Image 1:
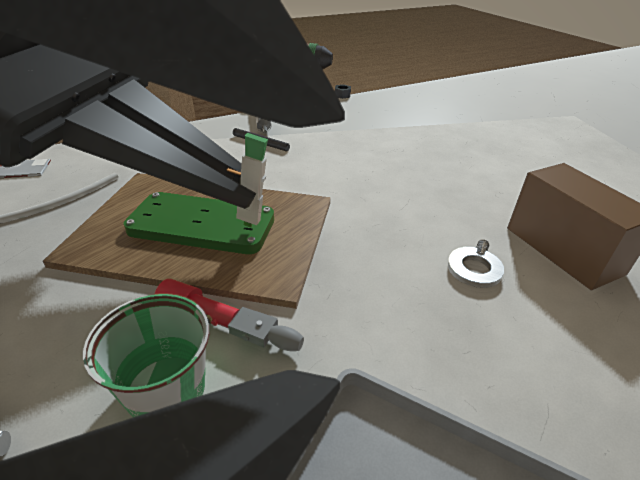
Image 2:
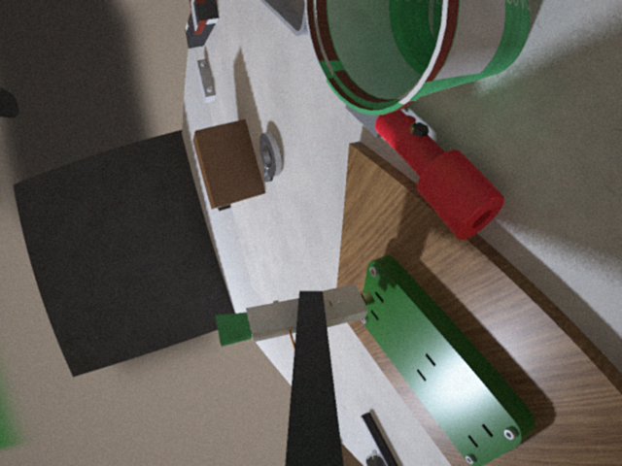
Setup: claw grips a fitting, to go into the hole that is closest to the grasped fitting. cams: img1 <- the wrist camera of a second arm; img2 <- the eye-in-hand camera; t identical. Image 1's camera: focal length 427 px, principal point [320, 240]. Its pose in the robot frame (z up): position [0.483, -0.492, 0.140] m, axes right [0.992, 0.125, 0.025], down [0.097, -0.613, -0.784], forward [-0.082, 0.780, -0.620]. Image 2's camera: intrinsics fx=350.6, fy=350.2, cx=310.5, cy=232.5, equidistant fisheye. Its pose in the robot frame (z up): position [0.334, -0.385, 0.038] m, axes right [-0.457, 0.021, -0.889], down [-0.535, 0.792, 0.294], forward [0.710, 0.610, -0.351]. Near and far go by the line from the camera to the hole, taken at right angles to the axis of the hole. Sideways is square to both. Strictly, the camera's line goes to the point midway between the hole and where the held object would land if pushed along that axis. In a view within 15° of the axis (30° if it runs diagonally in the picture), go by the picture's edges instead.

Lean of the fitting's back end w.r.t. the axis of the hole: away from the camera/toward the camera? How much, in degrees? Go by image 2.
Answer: Away, 3°
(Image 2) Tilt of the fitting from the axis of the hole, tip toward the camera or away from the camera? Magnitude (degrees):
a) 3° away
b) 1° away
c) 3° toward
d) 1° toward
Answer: c
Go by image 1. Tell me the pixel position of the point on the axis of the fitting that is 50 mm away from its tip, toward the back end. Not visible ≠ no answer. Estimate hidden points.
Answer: [254, 161]
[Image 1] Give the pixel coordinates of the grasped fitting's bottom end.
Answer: [247, 225]
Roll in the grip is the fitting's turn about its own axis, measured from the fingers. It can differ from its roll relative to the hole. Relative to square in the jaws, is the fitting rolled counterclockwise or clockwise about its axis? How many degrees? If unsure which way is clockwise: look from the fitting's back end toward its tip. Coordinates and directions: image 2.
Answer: Hard to tell from this view: somewhere between 33° clockwise and 1° clockwise. I'd look again from closer, or from another side.
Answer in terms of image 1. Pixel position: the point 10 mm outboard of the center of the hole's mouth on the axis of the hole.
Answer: [246, 216]
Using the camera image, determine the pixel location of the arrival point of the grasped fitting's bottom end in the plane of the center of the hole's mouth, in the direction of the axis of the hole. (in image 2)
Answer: [379, 294]
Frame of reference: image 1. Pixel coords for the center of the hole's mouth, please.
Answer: [248, 228]
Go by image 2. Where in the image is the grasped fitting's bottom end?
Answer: [372, 297]
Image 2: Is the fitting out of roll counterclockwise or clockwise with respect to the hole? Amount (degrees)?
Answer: Unclear from this view: probably between 16° clockwise and 16° counterclockwise. I'd look again from closer, or from another side.
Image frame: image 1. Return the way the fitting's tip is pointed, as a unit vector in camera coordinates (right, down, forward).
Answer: [-0.18, 0.73, 0.66]
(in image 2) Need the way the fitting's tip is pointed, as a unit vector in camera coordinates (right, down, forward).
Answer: [0.95, -0.16, 0.26]
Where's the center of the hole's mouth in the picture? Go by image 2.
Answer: [379, 297]
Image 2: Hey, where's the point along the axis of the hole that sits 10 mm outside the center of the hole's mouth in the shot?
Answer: [360, 305]
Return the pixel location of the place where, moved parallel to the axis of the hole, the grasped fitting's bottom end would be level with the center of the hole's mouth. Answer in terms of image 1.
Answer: [248, 230]
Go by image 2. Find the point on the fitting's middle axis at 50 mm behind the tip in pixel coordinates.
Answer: [257, 323]
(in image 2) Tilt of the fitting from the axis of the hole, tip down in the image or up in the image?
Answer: Down
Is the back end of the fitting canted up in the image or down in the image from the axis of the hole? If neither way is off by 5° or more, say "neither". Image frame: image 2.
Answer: Up
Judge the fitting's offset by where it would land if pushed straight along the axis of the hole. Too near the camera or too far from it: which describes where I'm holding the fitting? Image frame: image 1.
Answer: Too near the camera.
